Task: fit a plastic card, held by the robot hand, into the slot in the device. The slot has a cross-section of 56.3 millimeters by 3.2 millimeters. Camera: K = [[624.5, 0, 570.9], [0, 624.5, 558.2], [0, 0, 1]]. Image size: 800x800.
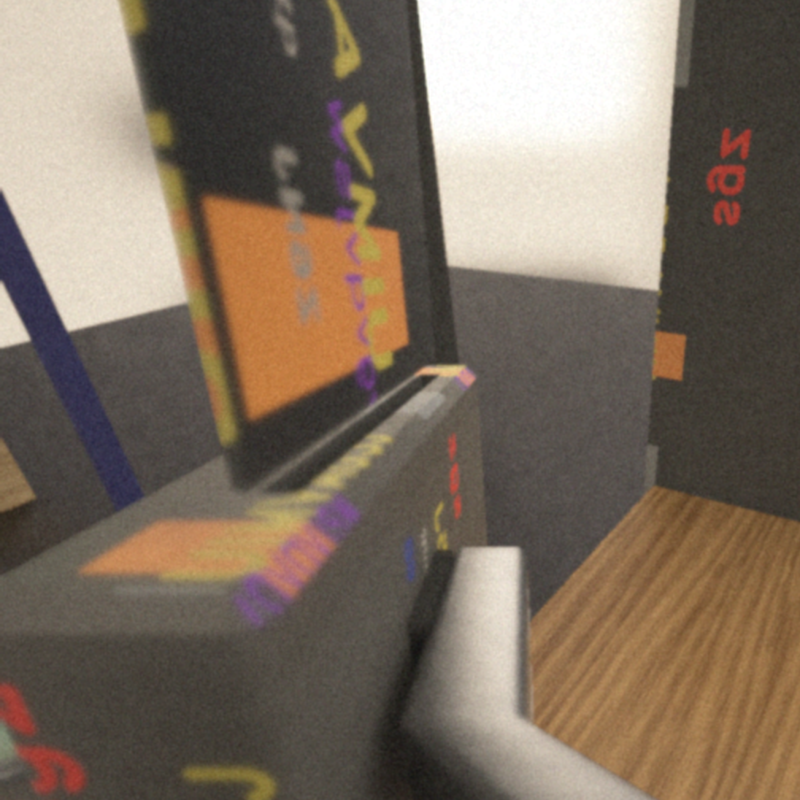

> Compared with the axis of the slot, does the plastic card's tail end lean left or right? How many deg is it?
Right, 1°
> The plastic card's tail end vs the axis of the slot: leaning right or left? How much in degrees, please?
Right, 1°
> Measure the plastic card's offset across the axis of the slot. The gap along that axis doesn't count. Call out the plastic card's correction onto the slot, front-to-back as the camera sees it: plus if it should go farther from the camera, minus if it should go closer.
+11.8 mm
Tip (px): (375, 400)
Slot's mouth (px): (381, 412)
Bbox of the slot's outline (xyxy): [256, 373, 441, 493]
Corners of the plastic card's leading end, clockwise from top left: (244, 485), (426, 362), (433, 362), (260, 486)
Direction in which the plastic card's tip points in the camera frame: [-0.01, 0.90, 0.43]
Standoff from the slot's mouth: 3.6 mm
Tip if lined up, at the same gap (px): (377, 380)
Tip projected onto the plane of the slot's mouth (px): (380, 437)
